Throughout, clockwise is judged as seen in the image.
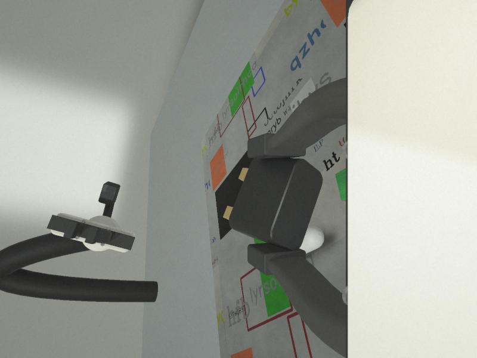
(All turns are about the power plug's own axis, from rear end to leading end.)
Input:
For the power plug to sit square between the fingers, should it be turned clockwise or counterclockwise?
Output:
Counterclockwise
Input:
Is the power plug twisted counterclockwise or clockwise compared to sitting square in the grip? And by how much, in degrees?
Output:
Clockwise, 24°
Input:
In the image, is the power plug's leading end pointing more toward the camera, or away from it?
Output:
Away
